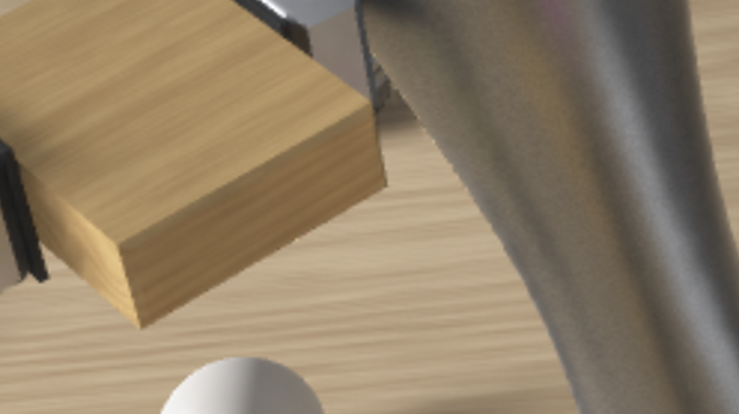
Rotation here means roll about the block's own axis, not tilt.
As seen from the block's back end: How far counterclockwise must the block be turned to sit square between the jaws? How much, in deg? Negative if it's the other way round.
2

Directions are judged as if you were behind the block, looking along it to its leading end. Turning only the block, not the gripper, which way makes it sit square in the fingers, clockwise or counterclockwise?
counterclockwise

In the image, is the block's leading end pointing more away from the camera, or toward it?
toward

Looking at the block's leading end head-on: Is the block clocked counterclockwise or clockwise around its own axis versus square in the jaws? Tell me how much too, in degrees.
2 deg counterclockwise
